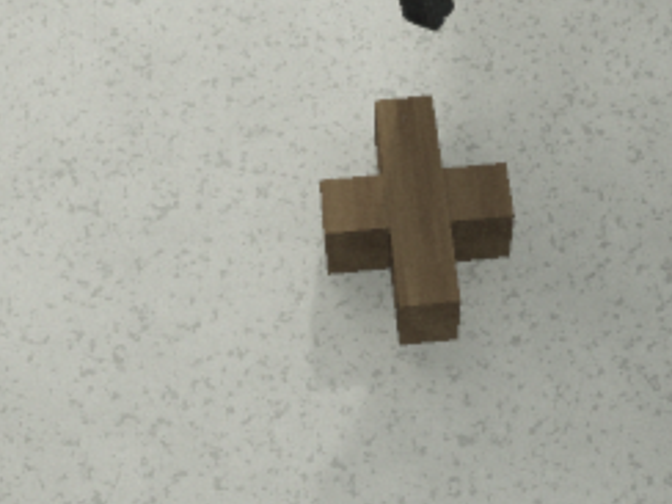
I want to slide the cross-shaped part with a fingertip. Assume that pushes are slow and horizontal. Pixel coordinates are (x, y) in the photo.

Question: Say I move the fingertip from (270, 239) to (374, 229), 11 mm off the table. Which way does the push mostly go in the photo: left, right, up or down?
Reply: right

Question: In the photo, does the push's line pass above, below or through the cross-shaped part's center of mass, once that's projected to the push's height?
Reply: Through it

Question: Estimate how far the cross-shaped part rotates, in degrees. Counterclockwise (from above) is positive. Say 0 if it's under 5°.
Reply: 0
